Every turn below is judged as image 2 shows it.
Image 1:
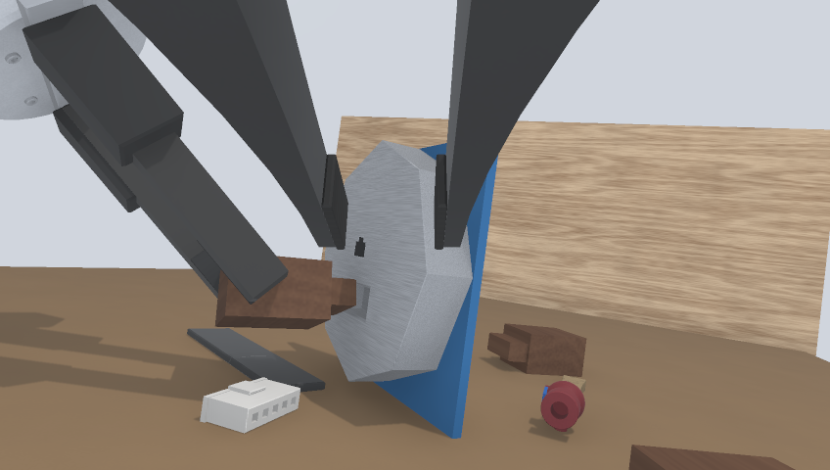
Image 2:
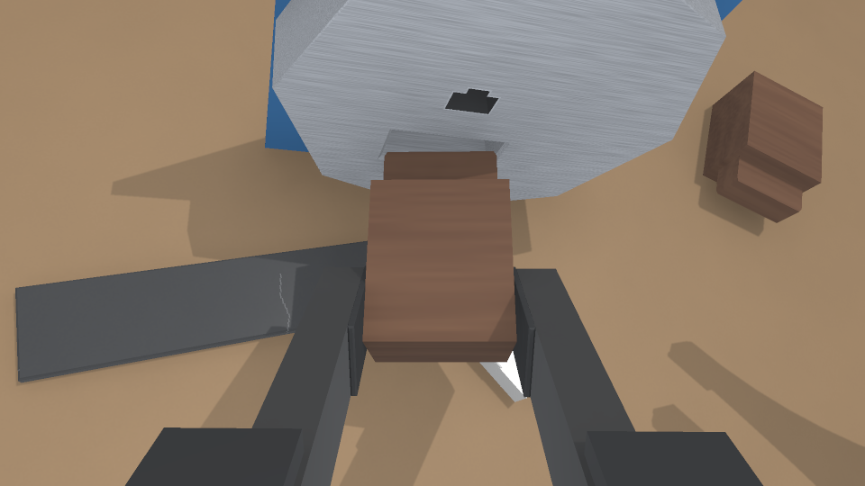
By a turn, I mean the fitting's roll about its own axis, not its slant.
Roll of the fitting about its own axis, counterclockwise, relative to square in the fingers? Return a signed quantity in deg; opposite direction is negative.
2
